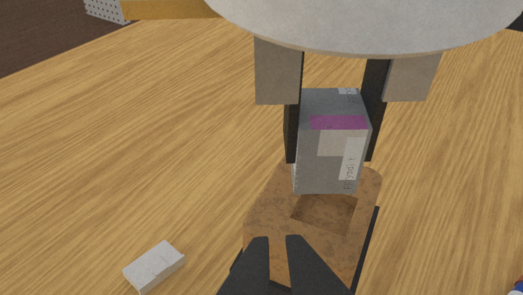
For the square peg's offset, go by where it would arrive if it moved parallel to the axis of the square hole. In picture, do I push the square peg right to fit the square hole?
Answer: Yes

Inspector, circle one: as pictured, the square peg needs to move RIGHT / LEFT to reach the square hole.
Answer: Right

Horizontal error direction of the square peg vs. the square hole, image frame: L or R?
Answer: L

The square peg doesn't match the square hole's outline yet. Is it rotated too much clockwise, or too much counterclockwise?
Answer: It's rotated too much counterclockwise.

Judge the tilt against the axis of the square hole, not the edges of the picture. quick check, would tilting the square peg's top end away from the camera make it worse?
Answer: no

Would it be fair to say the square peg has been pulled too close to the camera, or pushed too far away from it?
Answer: pulled
